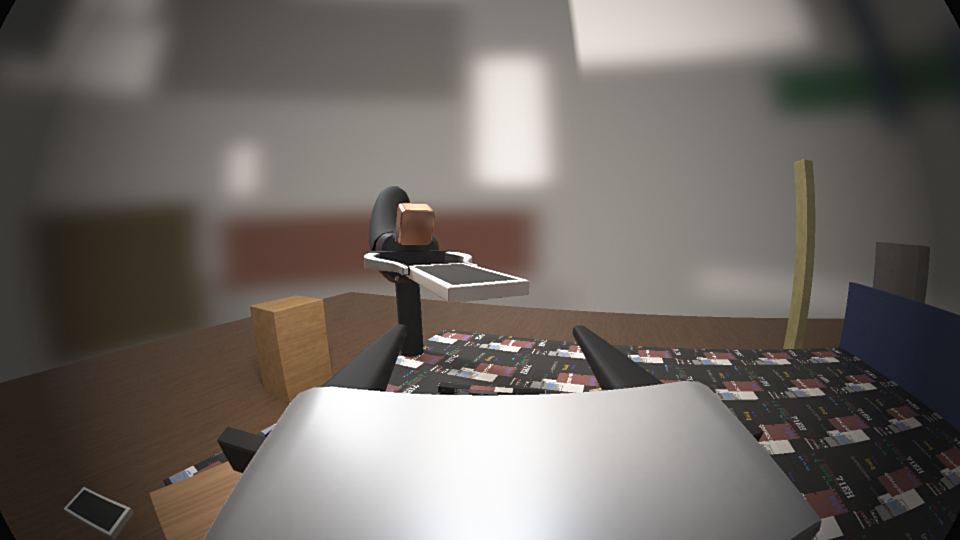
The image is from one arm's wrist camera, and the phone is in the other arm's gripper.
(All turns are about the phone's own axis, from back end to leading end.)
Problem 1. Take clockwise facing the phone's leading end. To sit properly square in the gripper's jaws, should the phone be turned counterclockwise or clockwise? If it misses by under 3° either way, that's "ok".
ok
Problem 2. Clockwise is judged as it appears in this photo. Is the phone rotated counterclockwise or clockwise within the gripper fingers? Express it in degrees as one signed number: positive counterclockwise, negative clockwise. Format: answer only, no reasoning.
2
